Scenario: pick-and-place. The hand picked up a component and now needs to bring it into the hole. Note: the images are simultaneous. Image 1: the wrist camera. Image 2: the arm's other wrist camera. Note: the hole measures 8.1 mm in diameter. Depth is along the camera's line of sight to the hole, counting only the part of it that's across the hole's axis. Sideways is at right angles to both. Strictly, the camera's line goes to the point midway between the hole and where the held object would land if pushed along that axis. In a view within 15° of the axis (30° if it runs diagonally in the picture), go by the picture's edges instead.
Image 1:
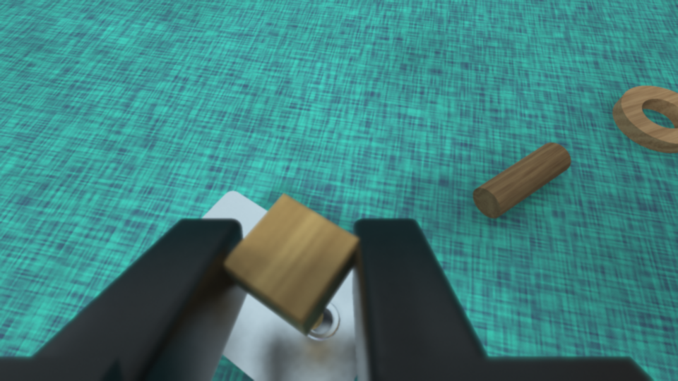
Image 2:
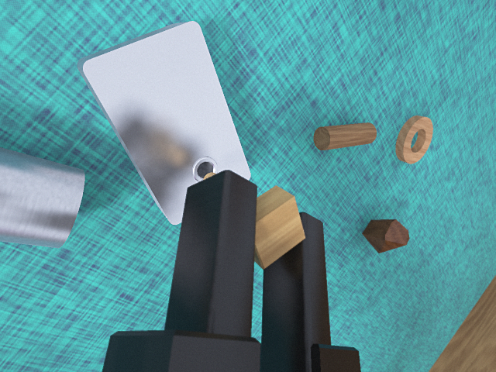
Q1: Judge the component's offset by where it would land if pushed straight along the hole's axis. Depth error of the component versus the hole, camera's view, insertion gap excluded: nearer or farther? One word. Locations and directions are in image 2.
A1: nearer
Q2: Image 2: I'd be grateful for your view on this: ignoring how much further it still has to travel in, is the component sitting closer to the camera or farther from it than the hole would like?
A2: closer
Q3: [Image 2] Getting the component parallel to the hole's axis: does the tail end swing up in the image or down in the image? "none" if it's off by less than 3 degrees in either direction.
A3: none
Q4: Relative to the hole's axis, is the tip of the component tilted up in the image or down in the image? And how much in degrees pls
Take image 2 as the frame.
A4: 0.0 degrees
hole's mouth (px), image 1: [320, 318]
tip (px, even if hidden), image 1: [310, 317]
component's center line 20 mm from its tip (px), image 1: [305, 298]
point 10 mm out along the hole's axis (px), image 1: [318, 311]
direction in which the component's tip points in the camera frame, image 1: [0.00, 0.53, 0.85]
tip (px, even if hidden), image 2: [210, 180]
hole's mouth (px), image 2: [206, 170]
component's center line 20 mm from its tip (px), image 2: [232, 197]
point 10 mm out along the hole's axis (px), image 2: [215, 177]
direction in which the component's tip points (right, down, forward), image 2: [-0.54, -0.34, 0.77]
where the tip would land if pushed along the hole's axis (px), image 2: [199, 172]
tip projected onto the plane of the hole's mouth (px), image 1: [312, 325]
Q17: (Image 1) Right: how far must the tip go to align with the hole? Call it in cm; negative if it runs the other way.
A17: 0.24
